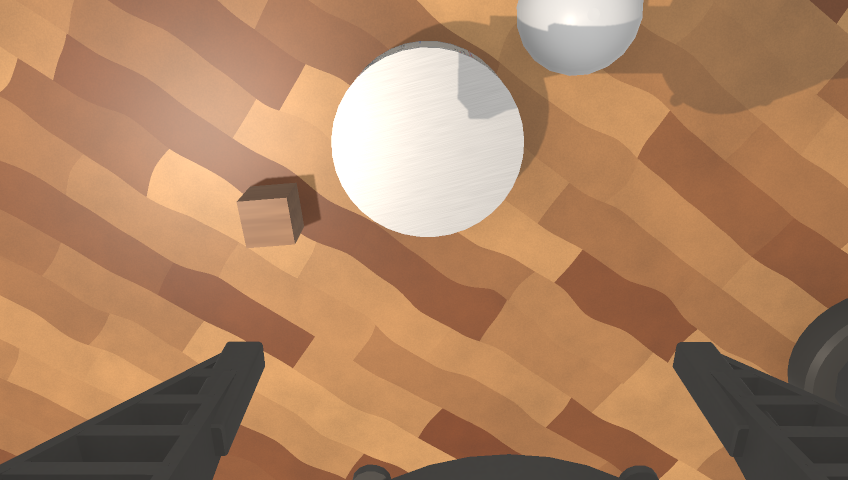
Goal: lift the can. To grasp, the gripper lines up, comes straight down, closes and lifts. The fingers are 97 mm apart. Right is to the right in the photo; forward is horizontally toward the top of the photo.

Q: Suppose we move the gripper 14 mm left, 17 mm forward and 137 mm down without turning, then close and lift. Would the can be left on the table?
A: Yes

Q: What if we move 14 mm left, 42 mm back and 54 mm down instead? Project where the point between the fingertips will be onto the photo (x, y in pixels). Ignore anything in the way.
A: (414, 371)

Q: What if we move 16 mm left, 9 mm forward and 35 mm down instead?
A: (406, 259)

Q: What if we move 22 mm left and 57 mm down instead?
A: (389, 256)

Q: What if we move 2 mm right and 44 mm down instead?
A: (466, 274)

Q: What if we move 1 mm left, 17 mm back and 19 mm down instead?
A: (458, 367)

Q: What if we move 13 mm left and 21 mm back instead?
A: (414, 424)

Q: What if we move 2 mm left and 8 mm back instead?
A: (457, 381)
